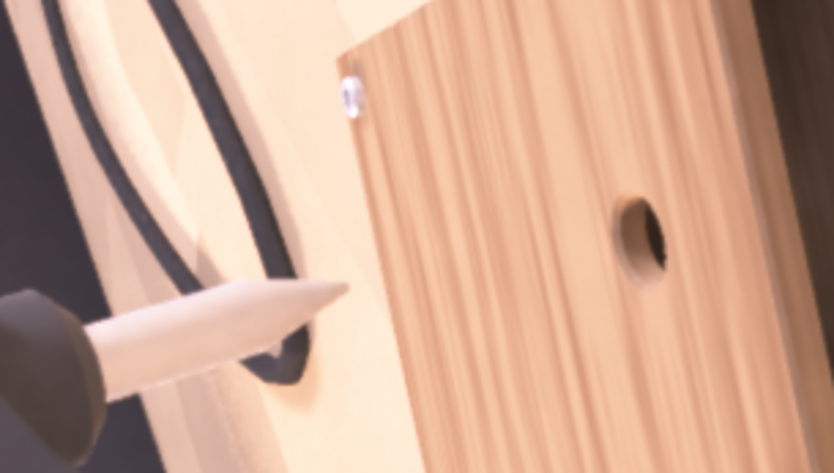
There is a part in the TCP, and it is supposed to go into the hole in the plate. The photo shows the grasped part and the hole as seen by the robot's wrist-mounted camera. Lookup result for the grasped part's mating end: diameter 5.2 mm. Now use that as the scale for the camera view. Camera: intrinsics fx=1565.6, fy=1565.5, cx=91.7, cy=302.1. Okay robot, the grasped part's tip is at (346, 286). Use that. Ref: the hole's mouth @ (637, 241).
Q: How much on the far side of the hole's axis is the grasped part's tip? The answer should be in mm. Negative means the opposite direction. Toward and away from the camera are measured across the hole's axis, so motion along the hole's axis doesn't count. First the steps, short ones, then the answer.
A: Tip at (346, 286), hole at (637, 241)
Gap along the axis ≈ 27.1 mm
Pushed straight in, it lands at (695, 209)
Its miss has a component of 62.9 px to the near side
Scale that way ≈ 6.73 px/mm
Offset = 62.9 / 6.73 = 9.3 mm
So: -9.3
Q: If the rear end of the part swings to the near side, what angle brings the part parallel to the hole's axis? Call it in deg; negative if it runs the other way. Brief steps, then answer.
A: If it were straight, the part would be seen about 72° from end-on
It's seen about 60° from end-on
Its rear end leans 72 - 60 = 12° to the near side, so its tip points to the far side
So: -12
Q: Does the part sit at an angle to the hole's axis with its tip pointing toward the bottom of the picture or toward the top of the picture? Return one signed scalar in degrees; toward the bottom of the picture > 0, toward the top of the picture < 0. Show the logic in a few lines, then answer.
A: Tip at (346, 286)
20 mm back along its center line: (93, 365)
If it were straight, that would be at (72, 347)
The difference has a component of 21.8 px toward the bottom of the picture
At about 14.85 px/mm, that's 21.8 / 14.85 = 1.5 mm
Its rear end leans asin(1.5 / 20) = 4° that way, so its tip points toward the top of the picture
So: -4
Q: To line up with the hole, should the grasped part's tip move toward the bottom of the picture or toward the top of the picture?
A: Down
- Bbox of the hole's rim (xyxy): [614, 197, 662, 285]
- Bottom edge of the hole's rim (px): (648, 285)
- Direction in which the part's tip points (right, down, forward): [0.89, -0.26, 0.36]
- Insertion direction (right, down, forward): [0.97, -0.21, 0.15]
